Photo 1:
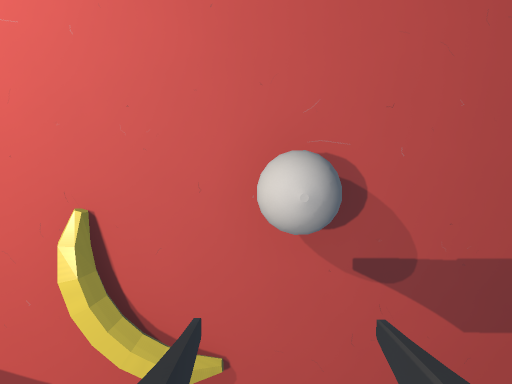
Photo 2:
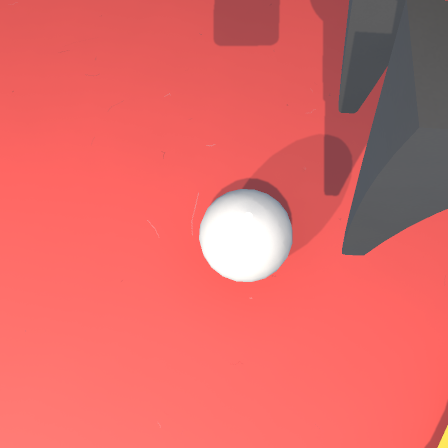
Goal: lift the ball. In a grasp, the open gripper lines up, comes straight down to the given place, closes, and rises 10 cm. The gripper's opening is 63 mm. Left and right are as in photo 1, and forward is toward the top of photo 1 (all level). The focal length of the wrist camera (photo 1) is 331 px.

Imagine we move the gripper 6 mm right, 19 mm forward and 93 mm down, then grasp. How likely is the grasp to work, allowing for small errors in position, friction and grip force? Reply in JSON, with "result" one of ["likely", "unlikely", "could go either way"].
{"result": "unlikely"}
